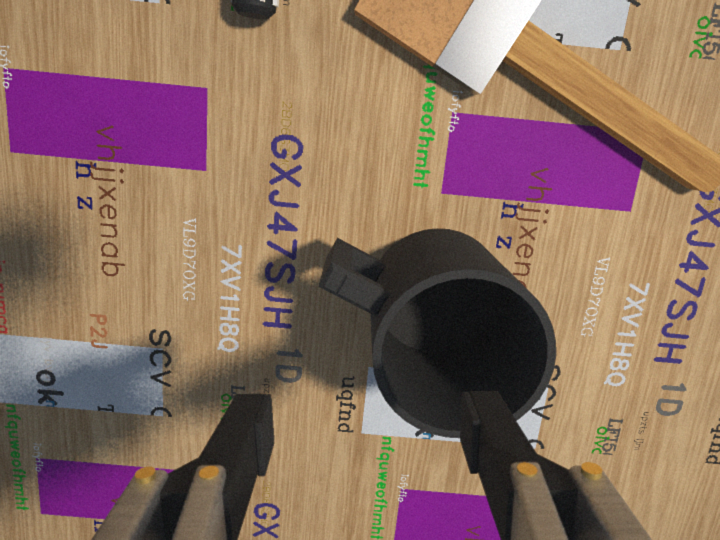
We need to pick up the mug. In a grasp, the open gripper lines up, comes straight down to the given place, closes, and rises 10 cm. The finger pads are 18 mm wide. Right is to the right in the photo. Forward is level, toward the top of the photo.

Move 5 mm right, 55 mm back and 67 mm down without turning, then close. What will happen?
The fingers miss it, and close on air.

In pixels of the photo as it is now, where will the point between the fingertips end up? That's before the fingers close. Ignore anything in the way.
(375, 444)
